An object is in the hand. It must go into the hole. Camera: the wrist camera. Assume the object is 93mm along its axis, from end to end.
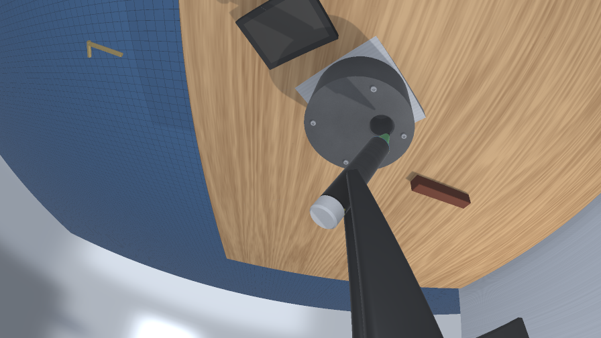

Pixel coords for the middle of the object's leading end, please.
[388, 133]
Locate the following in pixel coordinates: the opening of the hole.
[381, 126]
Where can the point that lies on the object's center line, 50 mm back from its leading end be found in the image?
[360, 170]
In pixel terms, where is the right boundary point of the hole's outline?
[393, 125]
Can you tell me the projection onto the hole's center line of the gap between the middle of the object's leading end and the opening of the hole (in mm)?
13.1 mm
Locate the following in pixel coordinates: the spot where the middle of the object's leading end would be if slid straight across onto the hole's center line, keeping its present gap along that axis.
[381, 135]
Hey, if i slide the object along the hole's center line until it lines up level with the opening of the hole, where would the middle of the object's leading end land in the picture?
[388, 123]
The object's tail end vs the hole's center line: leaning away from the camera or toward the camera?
toward
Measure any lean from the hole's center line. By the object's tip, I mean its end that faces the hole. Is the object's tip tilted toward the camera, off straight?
No.
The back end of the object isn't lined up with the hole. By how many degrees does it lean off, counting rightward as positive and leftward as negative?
-21°
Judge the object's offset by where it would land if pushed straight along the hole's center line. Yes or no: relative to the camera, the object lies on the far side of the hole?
No
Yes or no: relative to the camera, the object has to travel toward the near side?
No
